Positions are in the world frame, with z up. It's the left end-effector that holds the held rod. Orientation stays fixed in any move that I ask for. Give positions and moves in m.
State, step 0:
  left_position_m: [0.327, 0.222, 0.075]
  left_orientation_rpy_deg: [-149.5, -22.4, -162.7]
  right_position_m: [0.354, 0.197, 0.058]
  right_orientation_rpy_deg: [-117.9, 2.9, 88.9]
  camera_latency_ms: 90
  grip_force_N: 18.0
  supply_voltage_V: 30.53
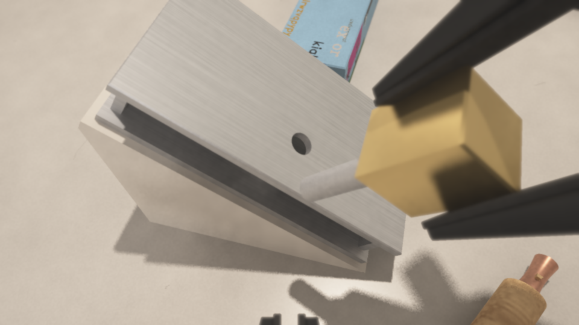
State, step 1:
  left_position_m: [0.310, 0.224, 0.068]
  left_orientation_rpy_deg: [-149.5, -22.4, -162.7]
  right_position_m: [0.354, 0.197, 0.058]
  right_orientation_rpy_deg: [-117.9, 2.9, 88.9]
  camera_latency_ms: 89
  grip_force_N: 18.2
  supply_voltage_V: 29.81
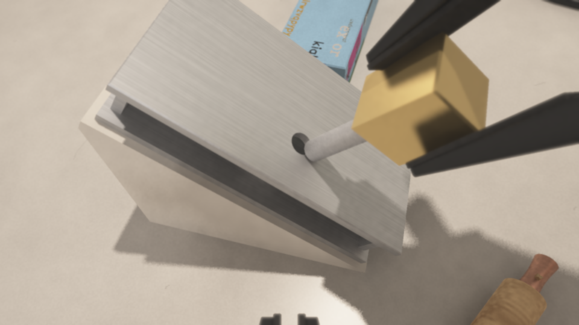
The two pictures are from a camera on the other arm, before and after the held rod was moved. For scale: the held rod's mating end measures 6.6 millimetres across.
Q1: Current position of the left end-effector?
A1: [0.310, 0.224, 0.068]

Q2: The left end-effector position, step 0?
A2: [0.327, 0.222, 0.075]

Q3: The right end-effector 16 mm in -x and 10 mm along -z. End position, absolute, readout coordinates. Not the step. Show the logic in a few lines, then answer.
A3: Now at [0.354, 0.197, 0.058]
Move by [-0.016, 0.000, -0.010]
x: 0.354 - 0.016 = 0.338
y: 0.197 + 0.000 = 0.197
z: 0.058 - 0.010 = 0.048
Answer: [0.338, 0.197, 0.048]
